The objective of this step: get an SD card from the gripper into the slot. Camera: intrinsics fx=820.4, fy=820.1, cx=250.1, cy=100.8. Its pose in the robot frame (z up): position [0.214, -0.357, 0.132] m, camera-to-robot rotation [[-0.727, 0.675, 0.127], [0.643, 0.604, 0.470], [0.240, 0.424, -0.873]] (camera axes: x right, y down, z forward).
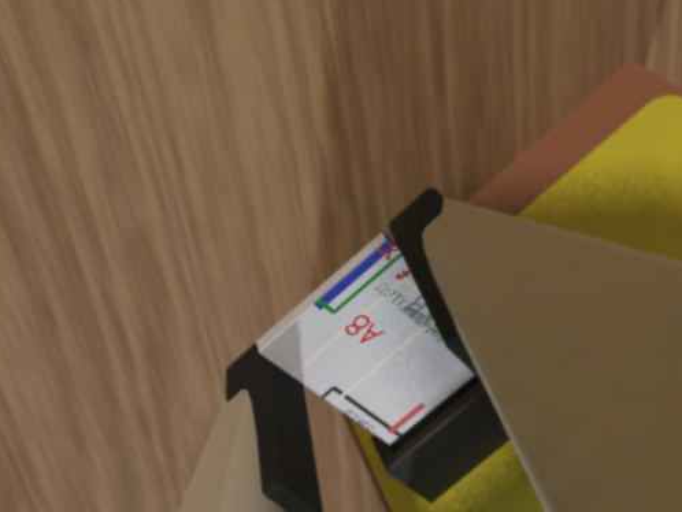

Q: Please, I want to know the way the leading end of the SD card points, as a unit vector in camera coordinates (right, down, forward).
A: [0.65, 0.60, 0.47]
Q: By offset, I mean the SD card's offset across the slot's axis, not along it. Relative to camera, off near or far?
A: Near
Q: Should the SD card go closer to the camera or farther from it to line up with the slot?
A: Farther
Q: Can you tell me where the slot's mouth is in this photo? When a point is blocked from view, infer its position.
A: (443, 398)
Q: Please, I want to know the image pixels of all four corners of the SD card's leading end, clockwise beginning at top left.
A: (385, 434), (501, 338), (508, 348), (390, 444)
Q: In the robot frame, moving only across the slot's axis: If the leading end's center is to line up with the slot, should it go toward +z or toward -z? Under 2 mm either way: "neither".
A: -z
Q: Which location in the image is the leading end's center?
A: (445, 392)
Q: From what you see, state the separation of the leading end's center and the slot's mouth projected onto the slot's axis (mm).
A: 6
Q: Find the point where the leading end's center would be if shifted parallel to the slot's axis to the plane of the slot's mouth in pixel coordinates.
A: (466, 409)
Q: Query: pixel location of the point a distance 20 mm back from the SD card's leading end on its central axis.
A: (370, 332)
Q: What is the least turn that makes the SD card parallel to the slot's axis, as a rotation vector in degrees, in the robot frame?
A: [0, 0, -1]
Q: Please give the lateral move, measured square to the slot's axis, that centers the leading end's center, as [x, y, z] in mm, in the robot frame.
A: [2.3, 0.0, -4.2]
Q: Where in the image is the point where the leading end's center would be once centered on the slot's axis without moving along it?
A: (422, 382)
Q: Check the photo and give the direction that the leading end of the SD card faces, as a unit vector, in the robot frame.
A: [-0.01, 1.00, 0.00]
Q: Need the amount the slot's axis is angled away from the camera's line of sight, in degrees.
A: 39.5
